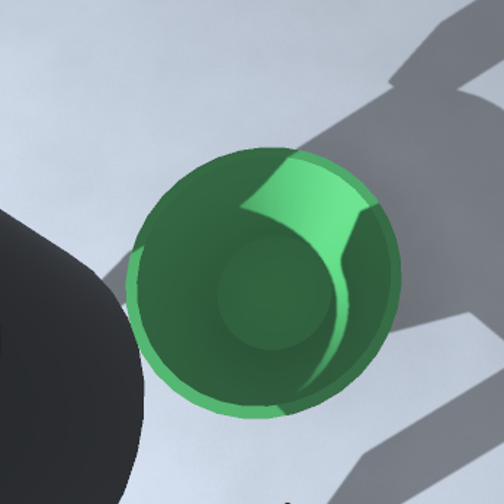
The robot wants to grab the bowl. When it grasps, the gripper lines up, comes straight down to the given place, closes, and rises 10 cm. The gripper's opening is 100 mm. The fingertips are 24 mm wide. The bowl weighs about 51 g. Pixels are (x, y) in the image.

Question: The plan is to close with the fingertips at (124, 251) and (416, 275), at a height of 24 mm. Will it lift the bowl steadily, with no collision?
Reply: Yes.
